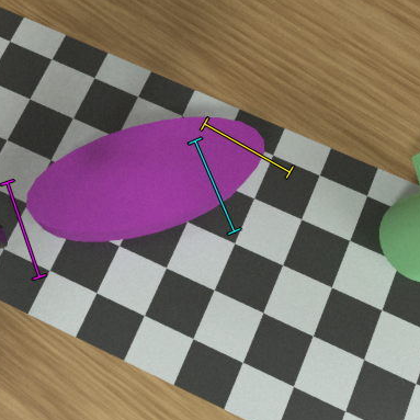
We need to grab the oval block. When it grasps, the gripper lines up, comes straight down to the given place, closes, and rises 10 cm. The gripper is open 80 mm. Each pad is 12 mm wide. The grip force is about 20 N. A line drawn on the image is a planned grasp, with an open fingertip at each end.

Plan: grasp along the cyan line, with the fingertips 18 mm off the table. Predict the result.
A finger hits the oval block on the way in.
